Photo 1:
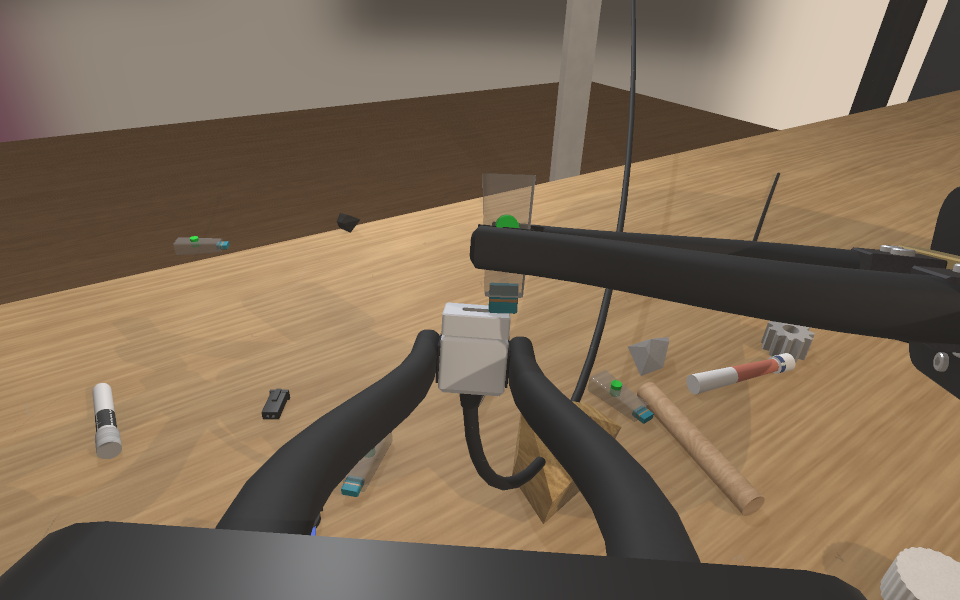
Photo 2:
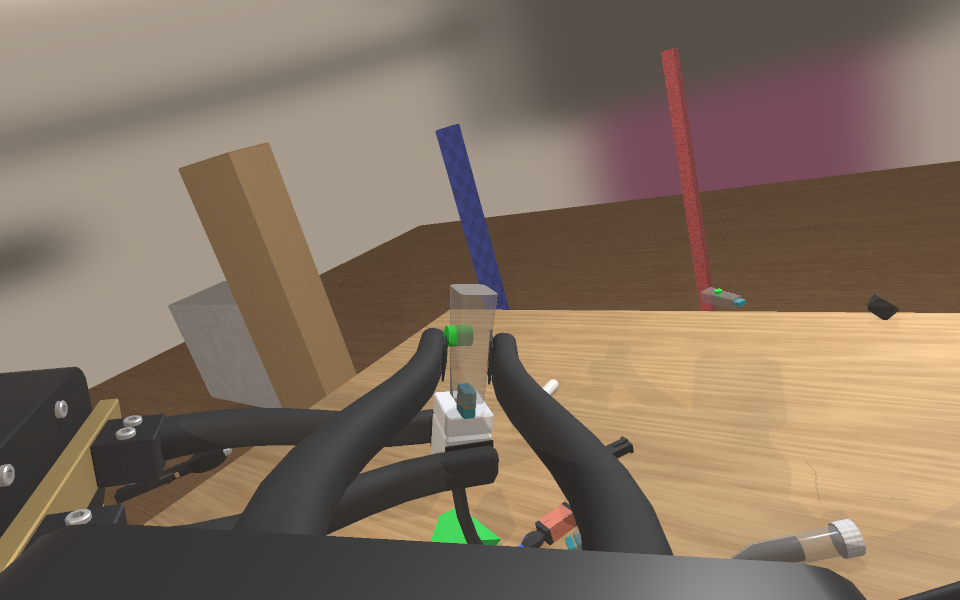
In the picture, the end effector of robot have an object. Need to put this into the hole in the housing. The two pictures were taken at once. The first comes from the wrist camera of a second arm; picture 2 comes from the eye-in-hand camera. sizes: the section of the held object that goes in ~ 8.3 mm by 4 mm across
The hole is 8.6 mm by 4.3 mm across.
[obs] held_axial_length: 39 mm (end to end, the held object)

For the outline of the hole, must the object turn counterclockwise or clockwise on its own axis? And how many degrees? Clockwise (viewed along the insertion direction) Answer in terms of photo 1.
1° clockwise

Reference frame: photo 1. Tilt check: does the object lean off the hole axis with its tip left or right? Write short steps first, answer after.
Tip at (502, 311)
30 mm back along its center line: (507, 208)
If it were straight, that would be at (511, 208)
The difference has a component of 4.5 px left
At about 3.55 px/mm, that's 4.5 / 3.55 = 1.3 mm
Its tail end leans asin(1.3 / 30) = 2° that way, so its tip points right
Final answer: right

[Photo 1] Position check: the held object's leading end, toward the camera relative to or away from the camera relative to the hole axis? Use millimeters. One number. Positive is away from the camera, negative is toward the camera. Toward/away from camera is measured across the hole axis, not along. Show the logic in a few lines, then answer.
Photo 1: tip at (502, 311), hole at (477, 310)
Photo 2: tip at (465, 413), hole at (462, 403)
Let g be the gap along the axis, d the offset away from photo 1's camera, and s the offset to the right in photo 1
s ≈ 7.6 mm
In photo 1 it looks 0.0 mm out along the axis: 0.97 g + 0.23 d - 0.01 s = 0.0
In photo 2 it looks 1.0 mm across the axis (right is positive): 0.96 d + 0.28 s = 1.0
Solving: g = 0.4 mm, d = -1.2 mm
Final answer: -1.2

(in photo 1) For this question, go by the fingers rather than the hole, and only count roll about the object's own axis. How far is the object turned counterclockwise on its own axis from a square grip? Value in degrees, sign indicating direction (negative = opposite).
18
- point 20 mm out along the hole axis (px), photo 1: (482, 242)
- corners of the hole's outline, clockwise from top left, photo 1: (462, 307), (491, 309), (491, 312), (462, 310)
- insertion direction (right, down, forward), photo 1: [-0.08, 0.98, 0.20]
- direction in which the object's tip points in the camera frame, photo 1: [-0.04, 0.98, 0.20]
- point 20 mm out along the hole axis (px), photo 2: (466, 344)
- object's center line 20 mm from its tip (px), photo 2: (469, 351)
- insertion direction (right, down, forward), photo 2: [-0.07, 0.96, 0.26]
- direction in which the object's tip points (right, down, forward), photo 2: [-0.07, 0.97, 0.22]
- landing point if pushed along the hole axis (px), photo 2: (465, 414)
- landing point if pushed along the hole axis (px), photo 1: (502, 313)

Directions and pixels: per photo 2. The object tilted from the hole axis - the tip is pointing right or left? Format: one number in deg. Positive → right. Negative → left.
0
